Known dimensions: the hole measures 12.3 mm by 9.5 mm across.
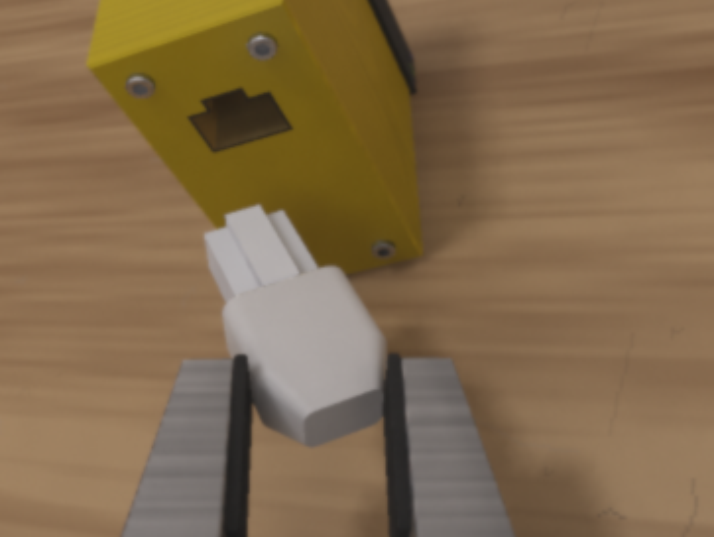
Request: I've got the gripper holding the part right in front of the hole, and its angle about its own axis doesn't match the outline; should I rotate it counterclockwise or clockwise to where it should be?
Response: Rotate it 22.4° counterclockwise.

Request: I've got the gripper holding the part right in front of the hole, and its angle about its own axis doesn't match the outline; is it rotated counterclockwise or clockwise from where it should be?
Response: It's rotated 22.4° clockwise from where it should be.

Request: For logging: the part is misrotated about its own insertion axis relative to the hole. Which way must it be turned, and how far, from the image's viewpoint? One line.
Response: counterclockwise 22.4 degrees

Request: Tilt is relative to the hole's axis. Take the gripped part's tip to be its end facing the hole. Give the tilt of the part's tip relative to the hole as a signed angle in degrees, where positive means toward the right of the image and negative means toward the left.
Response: -21.5°

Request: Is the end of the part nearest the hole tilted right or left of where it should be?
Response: left

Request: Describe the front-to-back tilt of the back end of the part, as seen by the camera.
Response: Leaning toward the camera

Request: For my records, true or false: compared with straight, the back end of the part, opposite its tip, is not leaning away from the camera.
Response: True

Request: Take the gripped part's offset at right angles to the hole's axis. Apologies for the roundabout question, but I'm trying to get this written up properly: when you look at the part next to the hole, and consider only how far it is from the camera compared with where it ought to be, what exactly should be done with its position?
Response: Move it closer to the camera

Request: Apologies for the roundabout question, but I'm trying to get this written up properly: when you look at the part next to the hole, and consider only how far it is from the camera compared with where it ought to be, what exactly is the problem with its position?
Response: It's too far from the camera

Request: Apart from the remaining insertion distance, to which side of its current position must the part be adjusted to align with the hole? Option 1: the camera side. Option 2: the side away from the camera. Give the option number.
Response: 1

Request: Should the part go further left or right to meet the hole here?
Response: left
